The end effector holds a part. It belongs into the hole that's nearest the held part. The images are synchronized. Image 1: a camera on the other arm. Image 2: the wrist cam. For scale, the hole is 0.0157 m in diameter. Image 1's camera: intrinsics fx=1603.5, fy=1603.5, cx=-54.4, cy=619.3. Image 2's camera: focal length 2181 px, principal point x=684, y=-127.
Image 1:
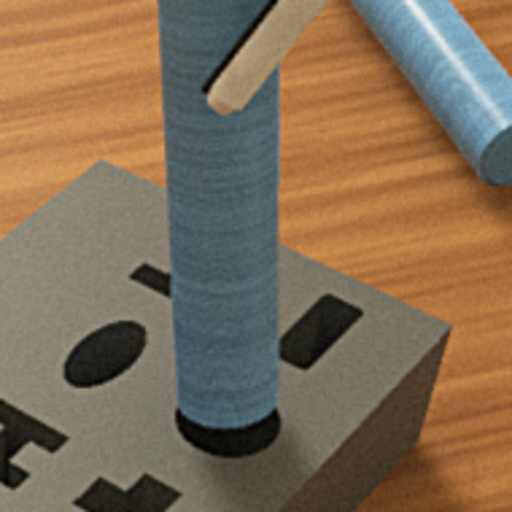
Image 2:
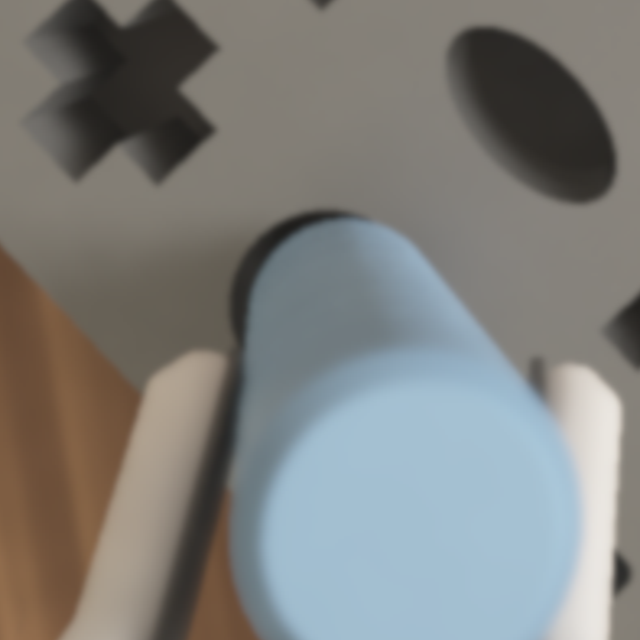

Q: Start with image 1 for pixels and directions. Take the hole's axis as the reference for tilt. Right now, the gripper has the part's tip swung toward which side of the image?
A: Right

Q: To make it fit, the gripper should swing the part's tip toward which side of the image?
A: Left

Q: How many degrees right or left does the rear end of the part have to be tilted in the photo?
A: 8° right.

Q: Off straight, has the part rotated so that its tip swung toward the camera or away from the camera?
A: Toward the camera

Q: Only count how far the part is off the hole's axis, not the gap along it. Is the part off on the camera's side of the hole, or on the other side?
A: the other side

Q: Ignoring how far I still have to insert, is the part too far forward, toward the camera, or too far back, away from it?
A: It's too far back.

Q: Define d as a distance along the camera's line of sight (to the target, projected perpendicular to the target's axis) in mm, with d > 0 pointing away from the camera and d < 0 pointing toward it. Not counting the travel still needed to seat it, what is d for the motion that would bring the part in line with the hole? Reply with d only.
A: -2
